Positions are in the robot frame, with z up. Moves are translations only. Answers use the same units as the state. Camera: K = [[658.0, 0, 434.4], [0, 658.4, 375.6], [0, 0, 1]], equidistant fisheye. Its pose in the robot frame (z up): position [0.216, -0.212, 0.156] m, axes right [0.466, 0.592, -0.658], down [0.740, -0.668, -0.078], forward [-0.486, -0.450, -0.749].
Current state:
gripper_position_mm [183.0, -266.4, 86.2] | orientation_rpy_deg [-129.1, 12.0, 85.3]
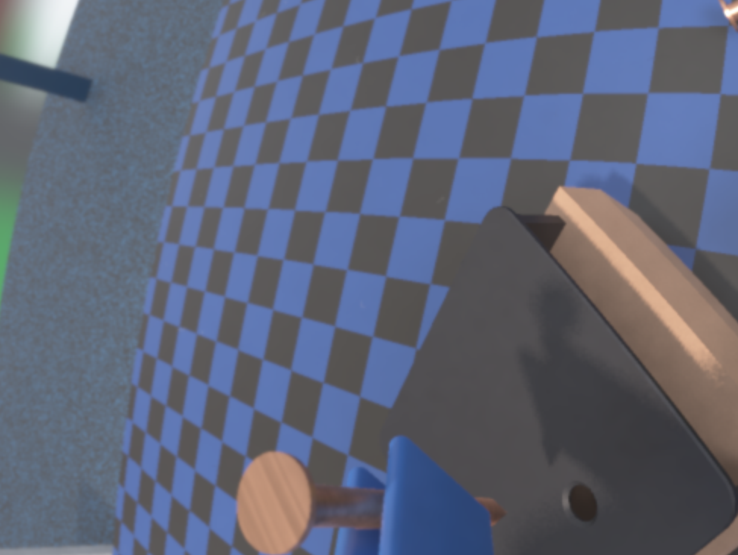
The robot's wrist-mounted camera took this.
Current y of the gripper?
-266.4 mm
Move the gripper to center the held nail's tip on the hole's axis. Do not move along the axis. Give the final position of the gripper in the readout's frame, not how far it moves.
[186.2, -267.7, 85.8]
